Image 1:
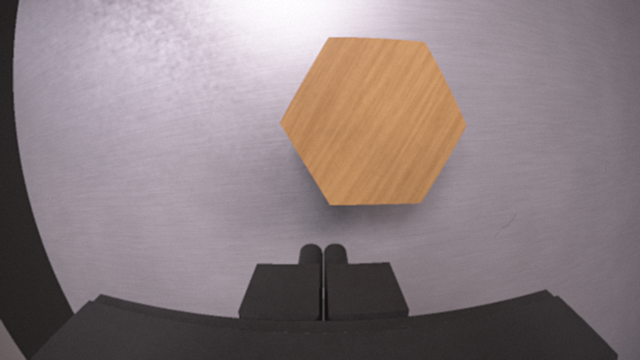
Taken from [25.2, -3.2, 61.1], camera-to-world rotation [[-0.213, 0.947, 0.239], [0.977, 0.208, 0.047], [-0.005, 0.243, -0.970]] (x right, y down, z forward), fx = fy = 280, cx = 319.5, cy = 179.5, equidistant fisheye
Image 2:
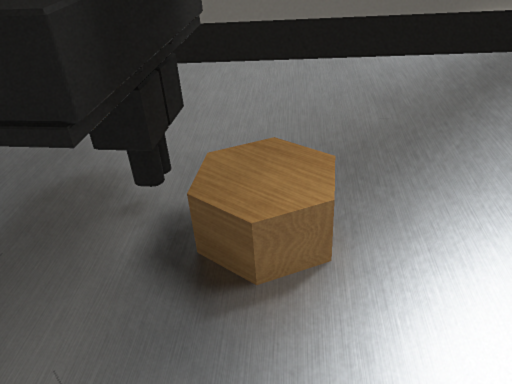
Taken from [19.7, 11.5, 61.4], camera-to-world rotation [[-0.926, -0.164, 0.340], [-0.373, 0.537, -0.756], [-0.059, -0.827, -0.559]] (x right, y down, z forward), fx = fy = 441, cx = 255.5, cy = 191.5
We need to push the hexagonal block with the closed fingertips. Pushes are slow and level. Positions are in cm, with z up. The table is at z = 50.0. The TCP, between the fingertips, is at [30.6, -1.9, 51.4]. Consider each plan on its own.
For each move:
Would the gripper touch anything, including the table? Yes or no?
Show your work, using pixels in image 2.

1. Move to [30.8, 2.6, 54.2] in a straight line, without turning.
Path of the gripper's tip: [153, 175] to [58, 172]
Height above the table: 1.4 cm to 4.2 cm
Nothing is in the way.
Answer: No

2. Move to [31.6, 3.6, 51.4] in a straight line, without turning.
Path of the gripper's tip: [153, 175] to [43, 250]
Height above the table: 1.4 cm to 1.4 cm
Nothing is in the way.
Answer: No

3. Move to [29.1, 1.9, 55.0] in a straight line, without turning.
Path of the gripper's tip: [153, 175] to [109, 148]
Height above the table: 1.4 cm to 5.0 cm
Nothing is in the way.
Answer: No
